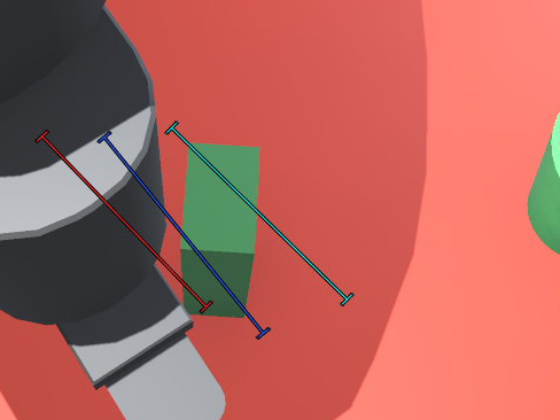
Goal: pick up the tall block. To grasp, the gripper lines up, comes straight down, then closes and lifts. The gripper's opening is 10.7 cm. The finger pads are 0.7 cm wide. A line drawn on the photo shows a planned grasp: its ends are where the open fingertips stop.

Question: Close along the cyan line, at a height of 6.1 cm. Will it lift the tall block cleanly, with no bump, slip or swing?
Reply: No.
